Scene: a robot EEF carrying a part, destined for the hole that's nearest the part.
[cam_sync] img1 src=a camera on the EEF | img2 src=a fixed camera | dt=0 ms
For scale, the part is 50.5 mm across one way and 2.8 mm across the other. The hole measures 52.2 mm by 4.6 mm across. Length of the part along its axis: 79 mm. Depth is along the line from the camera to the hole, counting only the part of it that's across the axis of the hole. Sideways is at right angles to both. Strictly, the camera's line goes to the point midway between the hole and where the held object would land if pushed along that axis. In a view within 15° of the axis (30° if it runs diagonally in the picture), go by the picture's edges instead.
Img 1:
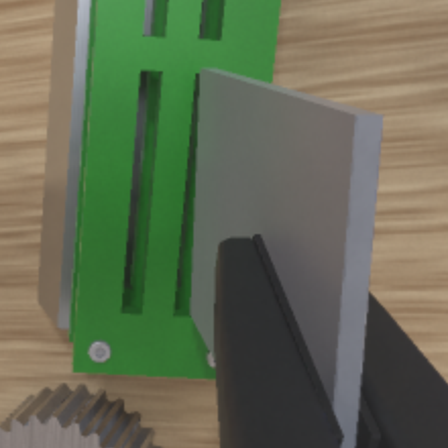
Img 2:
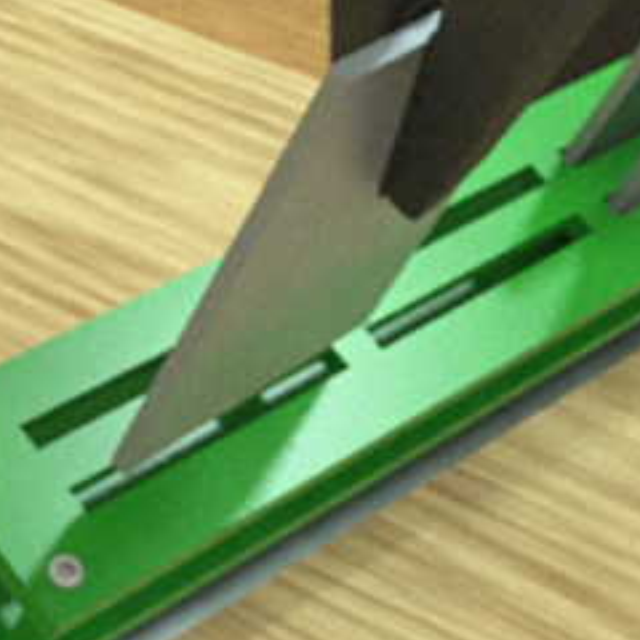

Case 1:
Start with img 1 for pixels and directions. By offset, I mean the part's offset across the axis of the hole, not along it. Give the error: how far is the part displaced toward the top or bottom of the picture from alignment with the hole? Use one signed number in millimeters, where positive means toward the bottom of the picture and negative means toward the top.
-2.4 mm
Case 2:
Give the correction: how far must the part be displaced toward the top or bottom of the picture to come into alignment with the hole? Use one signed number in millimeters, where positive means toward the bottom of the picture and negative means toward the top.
+2.4 mm
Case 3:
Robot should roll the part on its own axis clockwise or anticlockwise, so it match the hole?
clockwise
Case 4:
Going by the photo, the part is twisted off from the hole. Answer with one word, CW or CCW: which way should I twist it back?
CW
